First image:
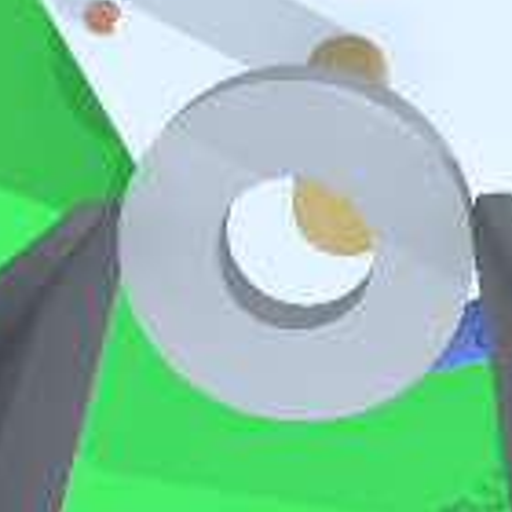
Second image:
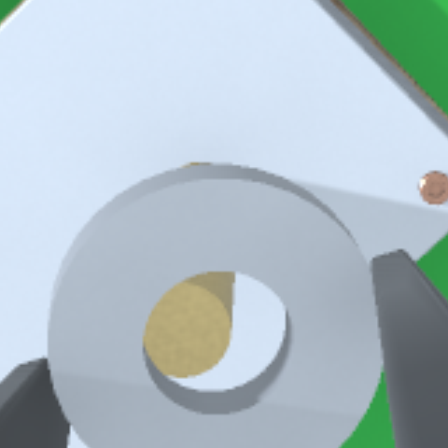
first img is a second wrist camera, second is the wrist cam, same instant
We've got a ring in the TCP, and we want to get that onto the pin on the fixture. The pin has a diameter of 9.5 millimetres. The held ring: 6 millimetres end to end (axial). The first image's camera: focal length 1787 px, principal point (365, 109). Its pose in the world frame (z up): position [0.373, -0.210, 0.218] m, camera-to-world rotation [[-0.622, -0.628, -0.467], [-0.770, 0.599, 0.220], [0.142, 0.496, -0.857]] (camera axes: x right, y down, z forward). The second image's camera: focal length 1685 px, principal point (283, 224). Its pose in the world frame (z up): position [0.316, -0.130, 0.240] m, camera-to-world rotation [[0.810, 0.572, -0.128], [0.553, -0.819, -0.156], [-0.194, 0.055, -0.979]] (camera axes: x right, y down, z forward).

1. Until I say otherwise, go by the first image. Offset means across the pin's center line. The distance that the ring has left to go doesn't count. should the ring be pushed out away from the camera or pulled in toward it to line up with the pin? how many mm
pulled in toward the camera, 1.3 mm
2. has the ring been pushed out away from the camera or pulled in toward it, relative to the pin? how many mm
pushed out away from the camera, 1.3 mm
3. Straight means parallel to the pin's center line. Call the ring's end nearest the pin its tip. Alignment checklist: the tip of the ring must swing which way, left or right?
left
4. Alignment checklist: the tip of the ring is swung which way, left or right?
right
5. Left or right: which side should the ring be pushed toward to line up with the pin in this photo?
right
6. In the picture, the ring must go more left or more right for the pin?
More right
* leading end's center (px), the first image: (303, 231)
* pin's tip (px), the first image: (345, 206)
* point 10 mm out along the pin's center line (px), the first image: (345, 243)
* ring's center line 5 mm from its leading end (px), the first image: (295, 250)
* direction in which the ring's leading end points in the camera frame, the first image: [0.10, -0.24, 0.97]
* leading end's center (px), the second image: (213, 322)
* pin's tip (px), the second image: (181, 330)
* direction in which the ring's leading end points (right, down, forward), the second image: [-0.12, -0.25, 0.96]
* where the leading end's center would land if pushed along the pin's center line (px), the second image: (214, 309)
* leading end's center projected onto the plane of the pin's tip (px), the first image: (304, 218)
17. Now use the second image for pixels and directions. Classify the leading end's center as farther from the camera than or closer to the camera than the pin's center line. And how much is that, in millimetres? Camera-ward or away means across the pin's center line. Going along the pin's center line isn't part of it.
2.5 mm closer
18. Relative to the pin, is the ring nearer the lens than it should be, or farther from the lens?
Nearer
